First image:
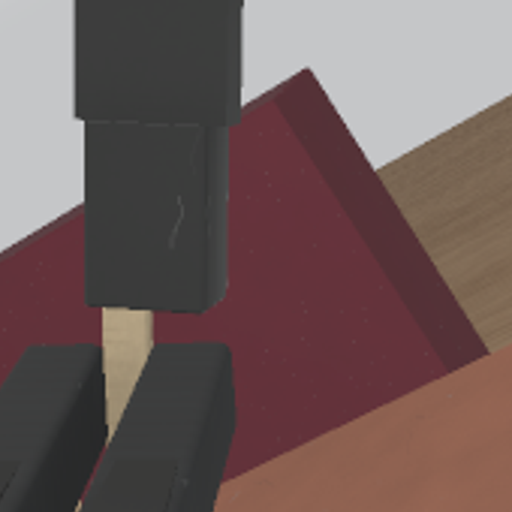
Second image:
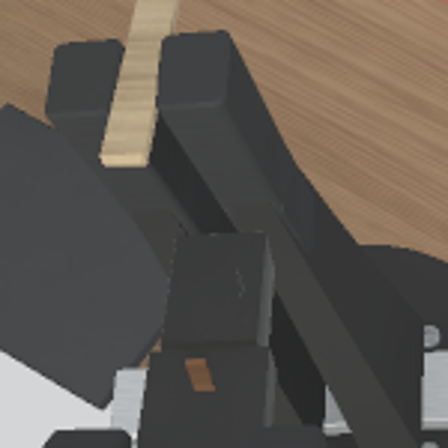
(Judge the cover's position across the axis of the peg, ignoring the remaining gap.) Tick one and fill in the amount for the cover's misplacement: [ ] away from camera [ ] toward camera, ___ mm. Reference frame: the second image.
Away from camera, 12.7 mm
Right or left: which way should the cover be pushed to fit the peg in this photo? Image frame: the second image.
It should be pushed to the left.
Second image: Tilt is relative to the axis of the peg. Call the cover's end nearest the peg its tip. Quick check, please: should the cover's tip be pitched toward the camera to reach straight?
Yes
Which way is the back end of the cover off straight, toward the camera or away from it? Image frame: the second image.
Toward the camera, by 2°.
